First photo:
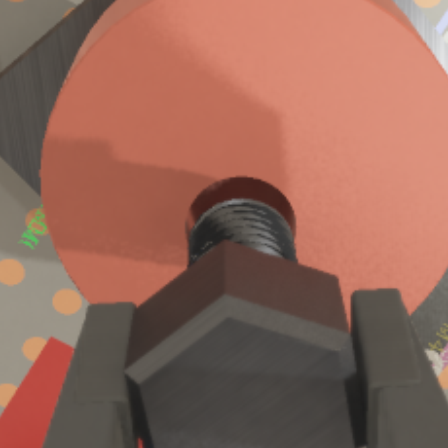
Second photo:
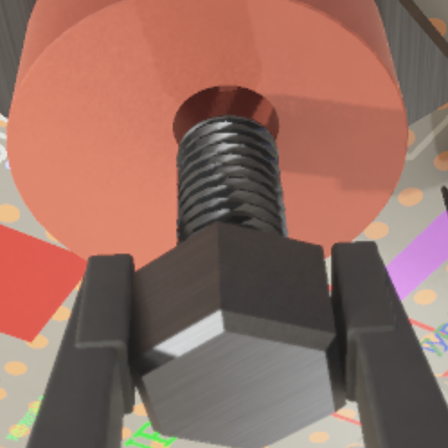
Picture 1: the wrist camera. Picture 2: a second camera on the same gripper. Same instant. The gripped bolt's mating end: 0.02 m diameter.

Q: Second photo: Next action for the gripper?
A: It's lined up and straight, so slide it straight in.
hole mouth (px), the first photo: (240,228)
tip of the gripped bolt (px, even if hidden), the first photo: (241,245)
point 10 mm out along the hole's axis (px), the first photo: (242,250)
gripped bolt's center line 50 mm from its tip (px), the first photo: (247,392)
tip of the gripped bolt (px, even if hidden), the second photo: (227,151)
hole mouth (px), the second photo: (226,127)
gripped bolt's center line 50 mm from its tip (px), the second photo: (239,362)
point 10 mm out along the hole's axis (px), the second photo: (227,161)
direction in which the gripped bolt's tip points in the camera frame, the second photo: [-0.05, -0.65, 0.76]
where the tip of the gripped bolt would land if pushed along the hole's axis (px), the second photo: (226,127)
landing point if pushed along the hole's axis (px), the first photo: (240,229)
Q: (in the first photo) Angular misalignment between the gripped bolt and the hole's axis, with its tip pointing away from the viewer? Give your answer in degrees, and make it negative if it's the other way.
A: 0
